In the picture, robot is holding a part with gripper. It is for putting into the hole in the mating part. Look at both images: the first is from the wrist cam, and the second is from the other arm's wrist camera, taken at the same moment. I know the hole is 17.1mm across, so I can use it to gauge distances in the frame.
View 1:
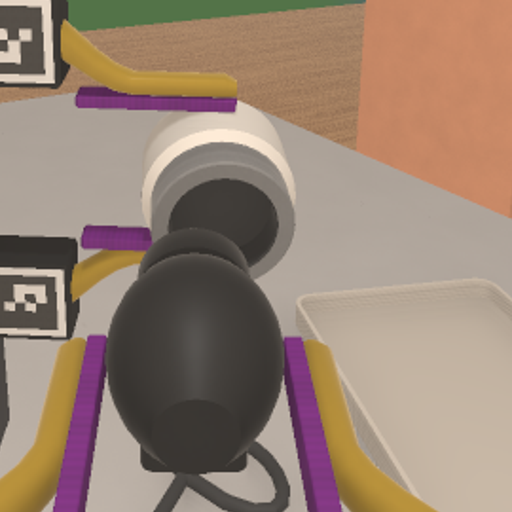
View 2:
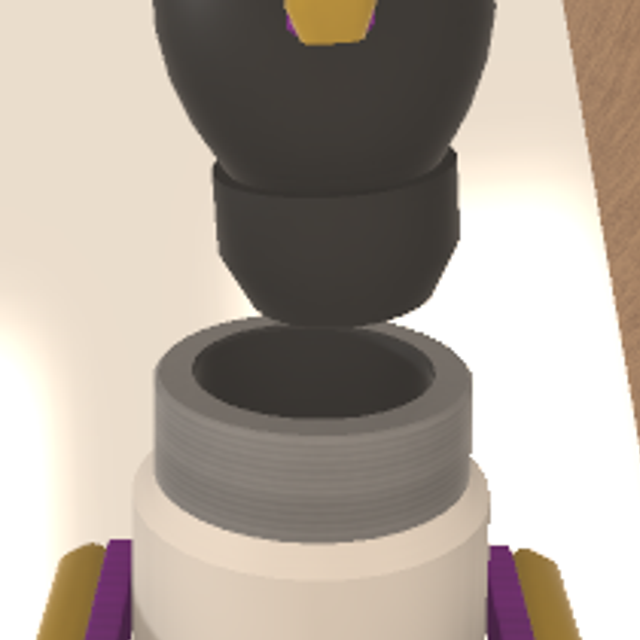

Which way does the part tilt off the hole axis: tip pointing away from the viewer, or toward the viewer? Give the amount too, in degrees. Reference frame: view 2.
away, 3°
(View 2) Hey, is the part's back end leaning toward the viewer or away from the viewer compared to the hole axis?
toward
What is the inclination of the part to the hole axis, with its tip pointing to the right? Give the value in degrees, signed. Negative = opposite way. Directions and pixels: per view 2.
5
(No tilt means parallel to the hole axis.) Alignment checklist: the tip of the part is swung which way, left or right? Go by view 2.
right
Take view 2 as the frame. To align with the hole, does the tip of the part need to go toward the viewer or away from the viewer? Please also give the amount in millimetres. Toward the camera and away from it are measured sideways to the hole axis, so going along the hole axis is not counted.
away, 5.1 mm
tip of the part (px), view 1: (193, 265)
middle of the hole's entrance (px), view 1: (223, 227)
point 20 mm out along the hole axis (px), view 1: (236, 308)
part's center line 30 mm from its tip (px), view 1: (195, 403)
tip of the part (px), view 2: (341, 290)
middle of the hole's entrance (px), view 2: (313, 366)
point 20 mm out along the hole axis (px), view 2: (318, 97)
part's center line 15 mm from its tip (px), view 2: (328, 75)
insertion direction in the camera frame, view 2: [-0.02, 0.99, 0.14]
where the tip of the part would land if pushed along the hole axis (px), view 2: (339, 396)
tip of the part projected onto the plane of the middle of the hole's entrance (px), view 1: (191, 237)
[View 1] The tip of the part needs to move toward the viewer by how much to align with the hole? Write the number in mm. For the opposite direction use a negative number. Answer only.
1.1
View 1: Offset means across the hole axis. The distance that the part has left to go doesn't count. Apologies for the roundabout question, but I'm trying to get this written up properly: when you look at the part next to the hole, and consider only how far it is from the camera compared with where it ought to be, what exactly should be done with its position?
Move it closer to the camera
